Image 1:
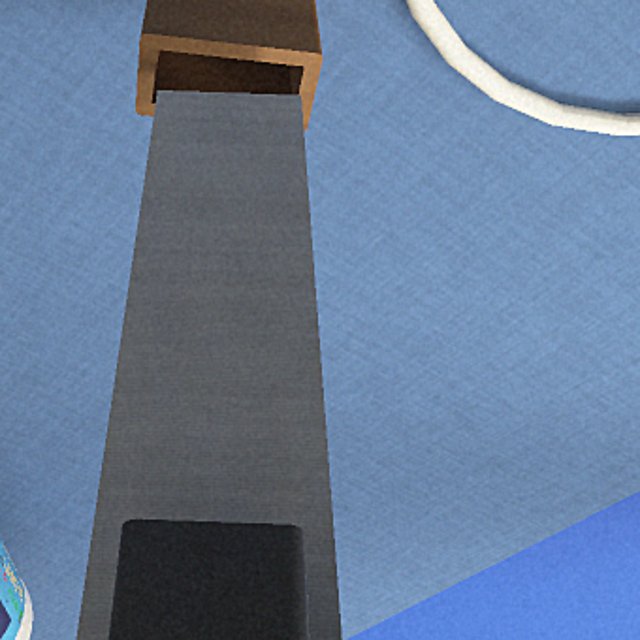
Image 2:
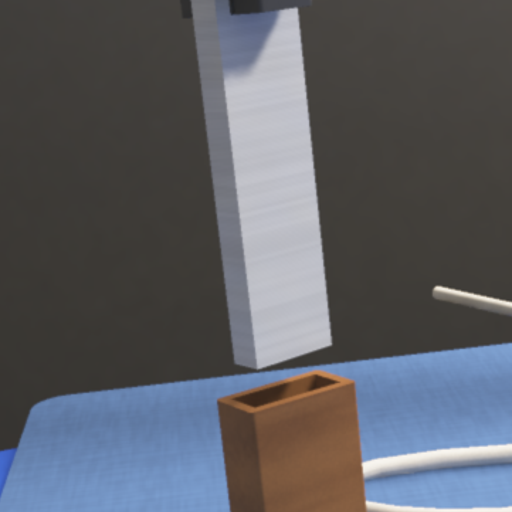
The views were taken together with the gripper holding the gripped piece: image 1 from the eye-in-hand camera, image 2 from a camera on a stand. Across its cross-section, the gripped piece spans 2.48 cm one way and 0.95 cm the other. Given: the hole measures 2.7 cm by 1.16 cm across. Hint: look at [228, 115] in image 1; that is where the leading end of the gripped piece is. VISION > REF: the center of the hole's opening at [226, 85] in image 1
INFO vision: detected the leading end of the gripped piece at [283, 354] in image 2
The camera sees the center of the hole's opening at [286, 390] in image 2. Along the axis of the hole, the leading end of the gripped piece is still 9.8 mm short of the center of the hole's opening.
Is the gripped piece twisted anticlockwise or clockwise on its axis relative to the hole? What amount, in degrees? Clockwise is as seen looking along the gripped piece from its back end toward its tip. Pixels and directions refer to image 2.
anticlockwise, 5°
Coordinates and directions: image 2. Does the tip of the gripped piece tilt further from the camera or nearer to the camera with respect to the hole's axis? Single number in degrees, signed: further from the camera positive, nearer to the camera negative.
0
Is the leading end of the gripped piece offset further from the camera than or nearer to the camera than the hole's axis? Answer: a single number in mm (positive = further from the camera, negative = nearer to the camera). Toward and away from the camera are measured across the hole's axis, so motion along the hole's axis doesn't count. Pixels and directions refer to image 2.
0
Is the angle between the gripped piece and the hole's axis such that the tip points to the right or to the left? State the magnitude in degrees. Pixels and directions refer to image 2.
0°
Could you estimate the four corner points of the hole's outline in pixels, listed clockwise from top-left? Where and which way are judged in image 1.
[156, 49], [304, 66], [293, 118], [151, 103]
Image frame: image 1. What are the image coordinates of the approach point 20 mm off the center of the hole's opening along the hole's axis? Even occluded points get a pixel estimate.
[224, 150]
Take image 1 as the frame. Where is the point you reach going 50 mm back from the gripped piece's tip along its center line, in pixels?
[220, 330]
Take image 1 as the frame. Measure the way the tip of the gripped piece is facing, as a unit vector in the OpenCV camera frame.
[0.02, -0.65, 0.76]
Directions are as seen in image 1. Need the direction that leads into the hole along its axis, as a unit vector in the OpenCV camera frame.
[0.02, -0.65, 0.76]
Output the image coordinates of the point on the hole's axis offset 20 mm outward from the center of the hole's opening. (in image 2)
[278, 316]
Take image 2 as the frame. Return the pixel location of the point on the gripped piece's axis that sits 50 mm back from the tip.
[262, 162]
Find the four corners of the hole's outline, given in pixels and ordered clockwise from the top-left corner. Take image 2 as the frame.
[230, 398], [315, 374], [340, 382], [254, 407]
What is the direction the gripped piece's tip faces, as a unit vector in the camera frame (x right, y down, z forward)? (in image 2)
[0.11, 0.96, 0.26]
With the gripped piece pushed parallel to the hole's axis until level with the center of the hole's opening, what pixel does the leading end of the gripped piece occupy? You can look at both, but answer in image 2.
[287, 389]
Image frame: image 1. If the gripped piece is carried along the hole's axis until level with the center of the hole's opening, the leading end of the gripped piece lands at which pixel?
[229, 85]
